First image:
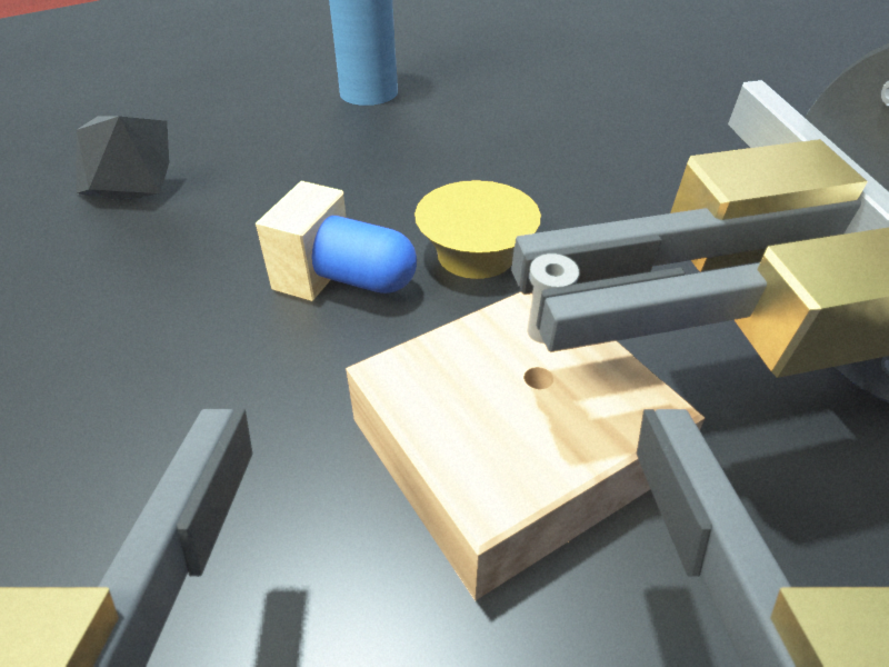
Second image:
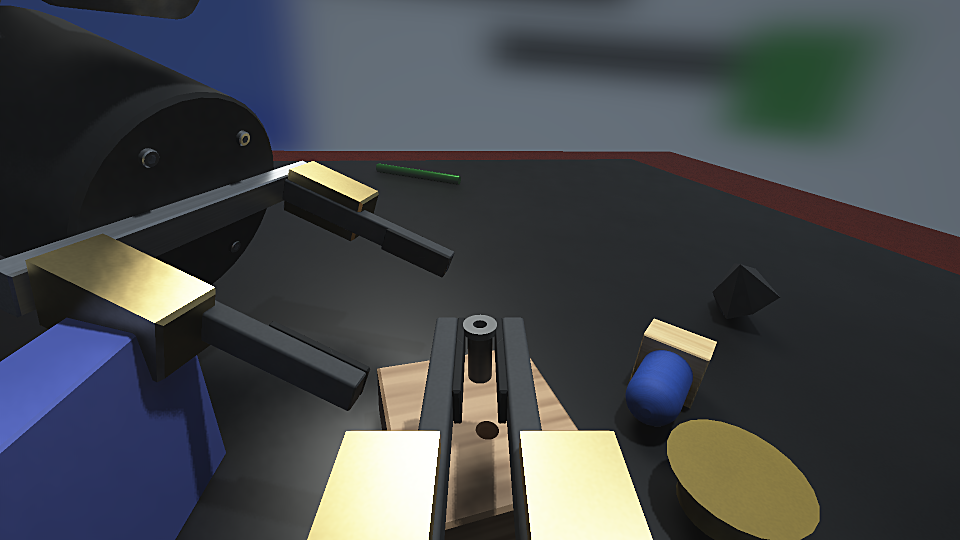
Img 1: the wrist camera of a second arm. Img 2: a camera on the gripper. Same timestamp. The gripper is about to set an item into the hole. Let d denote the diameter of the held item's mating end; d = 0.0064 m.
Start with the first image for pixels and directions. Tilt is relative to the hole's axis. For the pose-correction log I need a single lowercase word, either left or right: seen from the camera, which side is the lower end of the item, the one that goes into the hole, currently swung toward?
left
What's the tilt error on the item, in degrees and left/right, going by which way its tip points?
2° left
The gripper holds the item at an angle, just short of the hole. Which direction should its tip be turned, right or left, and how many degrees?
Right, 2 degrees
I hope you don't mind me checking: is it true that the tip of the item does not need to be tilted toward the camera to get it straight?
No
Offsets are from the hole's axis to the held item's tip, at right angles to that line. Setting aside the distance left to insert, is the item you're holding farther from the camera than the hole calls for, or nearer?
Nearer
